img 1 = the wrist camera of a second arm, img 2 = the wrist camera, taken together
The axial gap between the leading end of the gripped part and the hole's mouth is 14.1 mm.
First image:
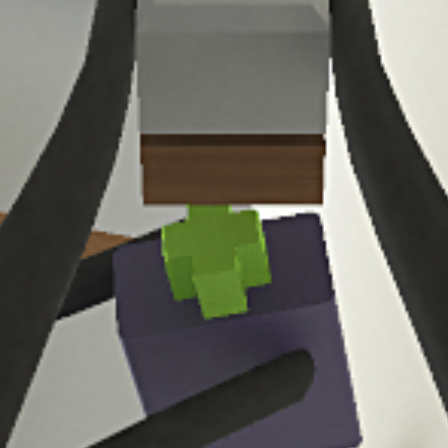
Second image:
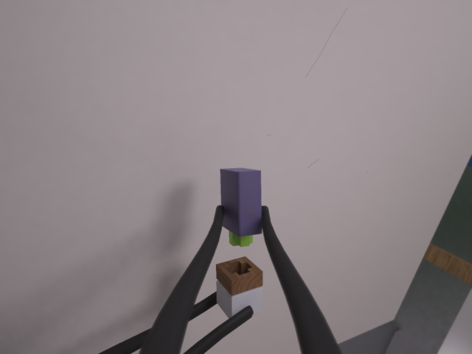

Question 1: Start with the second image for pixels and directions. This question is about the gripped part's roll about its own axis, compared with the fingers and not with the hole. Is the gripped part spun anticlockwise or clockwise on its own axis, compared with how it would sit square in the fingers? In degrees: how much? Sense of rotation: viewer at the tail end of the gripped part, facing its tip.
anticlockwise, 24°
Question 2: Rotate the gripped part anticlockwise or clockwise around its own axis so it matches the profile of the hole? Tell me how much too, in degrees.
anticlockwise, 6°
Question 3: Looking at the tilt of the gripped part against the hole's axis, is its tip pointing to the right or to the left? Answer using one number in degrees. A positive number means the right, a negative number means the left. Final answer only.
1
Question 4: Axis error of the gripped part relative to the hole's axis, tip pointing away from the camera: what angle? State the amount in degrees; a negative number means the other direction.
-9
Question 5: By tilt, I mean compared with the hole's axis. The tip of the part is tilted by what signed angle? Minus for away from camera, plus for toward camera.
+9°
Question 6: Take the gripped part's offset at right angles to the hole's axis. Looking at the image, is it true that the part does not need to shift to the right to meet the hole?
Yes
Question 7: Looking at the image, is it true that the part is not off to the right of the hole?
No
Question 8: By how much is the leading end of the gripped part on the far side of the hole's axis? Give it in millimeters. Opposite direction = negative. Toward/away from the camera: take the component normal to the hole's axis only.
-2.1
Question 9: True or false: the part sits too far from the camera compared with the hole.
False
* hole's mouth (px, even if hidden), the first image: (232, 138)
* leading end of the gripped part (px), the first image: (210, 233)
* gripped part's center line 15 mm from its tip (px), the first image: (232, 317)
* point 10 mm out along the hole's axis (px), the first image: (232, 206)
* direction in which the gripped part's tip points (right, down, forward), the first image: [-0.15, -0.78, -0.61]
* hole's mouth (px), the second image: (238, 267)
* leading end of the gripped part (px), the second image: (241, 243)
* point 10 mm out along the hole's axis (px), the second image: (238, 249)
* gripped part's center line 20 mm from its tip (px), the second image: (240, 202)
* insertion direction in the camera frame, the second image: [0.00, 0.97, 0.25]
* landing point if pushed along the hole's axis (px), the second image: (241, 269)
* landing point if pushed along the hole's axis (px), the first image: (209, 139)
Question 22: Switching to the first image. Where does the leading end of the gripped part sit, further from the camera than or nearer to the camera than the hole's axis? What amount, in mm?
nearer, 0.1 mm
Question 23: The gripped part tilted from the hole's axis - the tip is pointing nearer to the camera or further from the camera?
nearer
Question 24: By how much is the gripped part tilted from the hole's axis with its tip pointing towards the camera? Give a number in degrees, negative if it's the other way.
3
